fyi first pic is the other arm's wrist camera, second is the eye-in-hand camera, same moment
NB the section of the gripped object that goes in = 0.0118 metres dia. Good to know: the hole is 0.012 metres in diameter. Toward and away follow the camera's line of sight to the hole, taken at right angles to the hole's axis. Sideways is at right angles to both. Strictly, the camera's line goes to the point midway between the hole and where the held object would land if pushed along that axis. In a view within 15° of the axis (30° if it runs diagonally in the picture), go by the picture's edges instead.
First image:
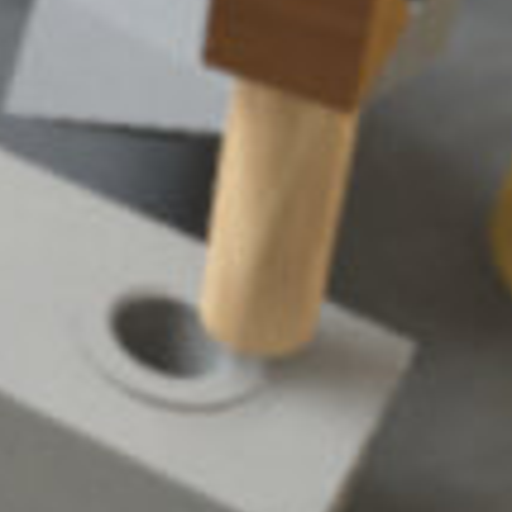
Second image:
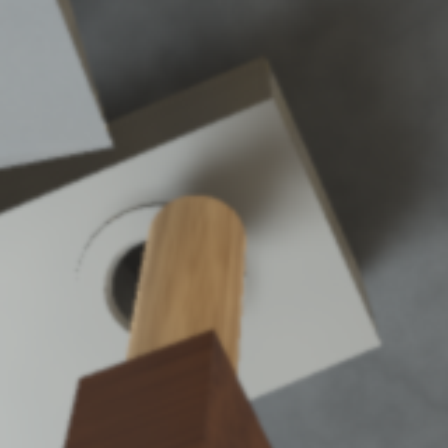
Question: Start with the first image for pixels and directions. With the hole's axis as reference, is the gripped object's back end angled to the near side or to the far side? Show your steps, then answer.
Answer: Tip at (257, 322)
30 mm back along its center line: (292, 112)
If it were straight, that would be at (341, 104)
The difference has a component of 19.5 px to the near side
At about 6.16 px/mm, that's 19.5 / 6.16 = 3.2 mm
Its back end leans asin(3.2 / 30) = 6° that way, so its tip points to the far side
Final answer: Near side
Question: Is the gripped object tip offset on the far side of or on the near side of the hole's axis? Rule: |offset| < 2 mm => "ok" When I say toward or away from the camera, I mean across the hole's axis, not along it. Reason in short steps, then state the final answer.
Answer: The first image: tip at (257, 322), hole at (172, 331)
The second image: tip at (197, 235), hole at (160, 288)
Let g be the gap along the axis, d the offset away from the first image's camera, and s the offset to the right in the first image
s ≈ 7.6 mm
In the first image it looks 3.9 mm out along the axis: 0.74 g + 0.67 d - 0.01 s = 3.9
In the second image it looks -6.4 mm out along the axis: 0.33 g - 0.77 d - 0.54 s = -6.4
Solving: g = 1.9 mm, d = 3.8 mm
Final answer: Far side
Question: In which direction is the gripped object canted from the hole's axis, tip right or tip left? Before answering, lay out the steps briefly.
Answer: Tip at (257, 322)
30 mm back along its center line: (292, 112)
If it were straight, that would be at (341, 104)
The difference has a component of 42.7 px left
At about 10.78 px/mm, that's 42.7 / 10.78 = 4.0 mm
Its back end leans asin(4.0 / 30) = 8° that way, so its tip points right
Final answer: Right
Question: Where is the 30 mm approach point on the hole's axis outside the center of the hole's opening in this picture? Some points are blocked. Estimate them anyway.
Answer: (249, 115)
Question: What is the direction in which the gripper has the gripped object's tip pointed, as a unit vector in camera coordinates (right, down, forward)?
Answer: [0.05, 0.74, 0.67]
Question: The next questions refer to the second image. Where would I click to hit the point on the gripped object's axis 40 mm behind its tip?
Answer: (175, 420)
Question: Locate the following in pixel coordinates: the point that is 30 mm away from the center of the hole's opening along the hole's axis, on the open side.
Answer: (155, 384)
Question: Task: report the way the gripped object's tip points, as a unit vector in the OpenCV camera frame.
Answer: [0.04, -0.29, 0.96]
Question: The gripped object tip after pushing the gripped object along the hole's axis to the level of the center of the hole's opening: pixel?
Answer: (197, 230)
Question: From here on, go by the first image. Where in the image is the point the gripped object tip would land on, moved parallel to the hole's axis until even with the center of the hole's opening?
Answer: (252, 334)
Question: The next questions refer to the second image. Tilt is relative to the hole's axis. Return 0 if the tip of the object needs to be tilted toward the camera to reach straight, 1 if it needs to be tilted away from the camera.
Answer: 1
